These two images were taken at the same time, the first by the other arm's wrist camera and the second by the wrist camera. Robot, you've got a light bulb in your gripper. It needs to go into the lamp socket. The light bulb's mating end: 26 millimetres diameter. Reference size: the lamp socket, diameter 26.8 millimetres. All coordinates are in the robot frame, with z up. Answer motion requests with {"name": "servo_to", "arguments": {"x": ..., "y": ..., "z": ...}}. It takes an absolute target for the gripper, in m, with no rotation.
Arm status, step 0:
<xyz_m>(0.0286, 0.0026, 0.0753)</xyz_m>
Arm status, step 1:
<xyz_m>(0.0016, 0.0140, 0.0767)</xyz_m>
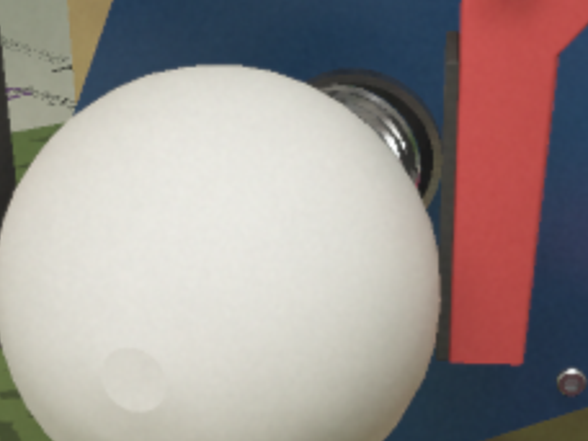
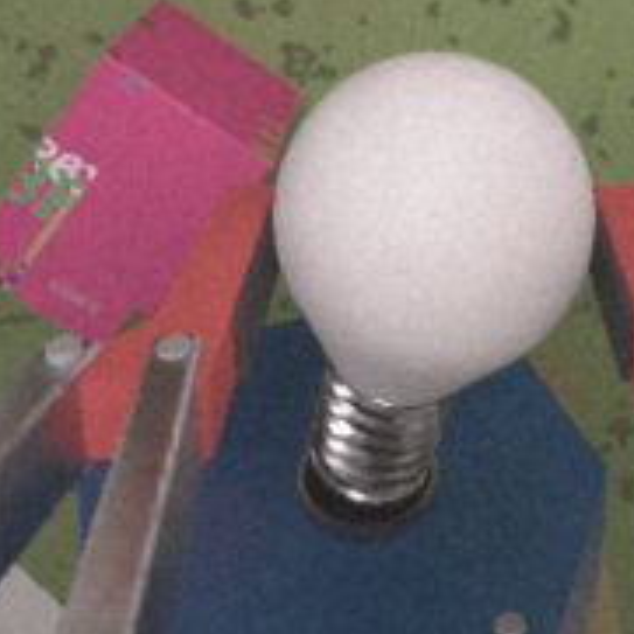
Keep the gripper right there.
{"name": "servo_to", "arguments": {"x": 0.0016, "y": 0.0140, "z": 0.0767}}
